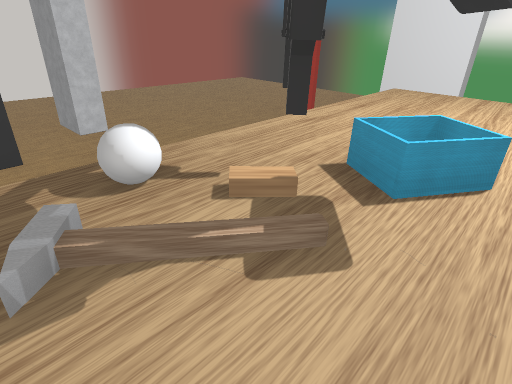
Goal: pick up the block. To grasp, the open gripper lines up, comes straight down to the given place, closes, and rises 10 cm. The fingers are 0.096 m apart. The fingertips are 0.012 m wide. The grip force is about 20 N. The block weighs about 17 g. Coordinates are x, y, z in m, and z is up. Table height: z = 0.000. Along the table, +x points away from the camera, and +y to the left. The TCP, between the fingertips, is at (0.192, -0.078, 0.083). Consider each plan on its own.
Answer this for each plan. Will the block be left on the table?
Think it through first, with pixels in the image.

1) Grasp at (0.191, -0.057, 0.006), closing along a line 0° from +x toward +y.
Open fingertips: (260, 166) and (262, 214)
Their height above the table: 0.006 m
Way in: clear.
The fingers overlap it by 0.011 m from their tips.
Width at the pads: 0.026 m
Once gripped, the pads press on it head-on.
Weight: about 17 g
Center of mass: (262, 181), 0.001 m horizontally from the middle of where it's gripped
The pads can hold that.
Answer: No.

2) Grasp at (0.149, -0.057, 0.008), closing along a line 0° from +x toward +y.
Open fingertips: (261, 182) and (264, 247)
Their height above the table: 0.008 m
Way in: a finger hits the block at (255, 172).
Answer: Yes.

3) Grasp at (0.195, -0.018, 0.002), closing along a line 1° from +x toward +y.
Open fingertips: (221, 167) and (212, 215)
Their height above the table: 0.002 m
Way in: clear.
Between the pads: nothing. They close 0.003 m to the side of it.
Answer: Yes.

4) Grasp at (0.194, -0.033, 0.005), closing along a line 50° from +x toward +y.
Open fingertips: (198, 171) and (277, 203)
Their height above the table: 0.005 m
Way in: clear.
The fingers overlap it by 0.013 m from their tips.
They meet a corner or a slope.
That's too steep for friction to hold.
Answer: Yes.

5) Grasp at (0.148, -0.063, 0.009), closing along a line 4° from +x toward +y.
Open fingertips: (263, 181) and (279, 247)
Their height above the table: 0.009 m
Way in: a finger hits the block at (257, 173).
Answer: Yes.
